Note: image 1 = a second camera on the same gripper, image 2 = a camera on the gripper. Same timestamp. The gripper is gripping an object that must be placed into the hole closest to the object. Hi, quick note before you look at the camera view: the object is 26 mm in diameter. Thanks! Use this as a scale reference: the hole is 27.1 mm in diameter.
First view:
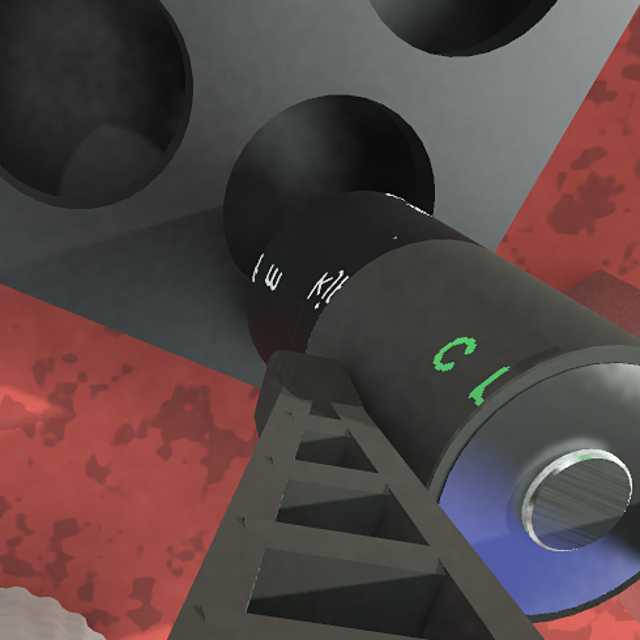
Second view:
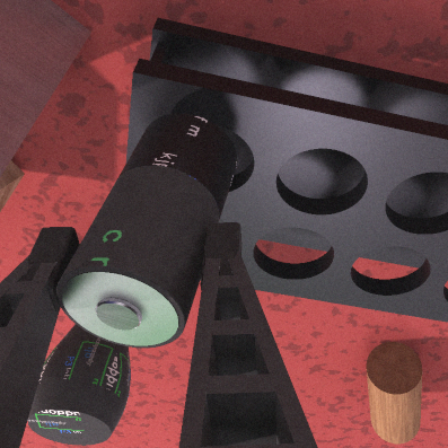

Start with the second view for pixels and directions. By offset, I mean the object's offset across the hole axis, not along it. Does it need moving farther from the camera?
Yes.

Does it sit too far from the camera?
No.

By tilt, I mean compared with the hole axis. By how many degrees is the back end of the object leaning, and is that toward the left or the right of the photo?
6°, toward the left.

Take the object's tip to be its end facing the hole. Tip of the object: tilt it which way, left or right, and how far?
6° to the left

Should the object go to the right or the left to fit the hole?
It should go to the right.
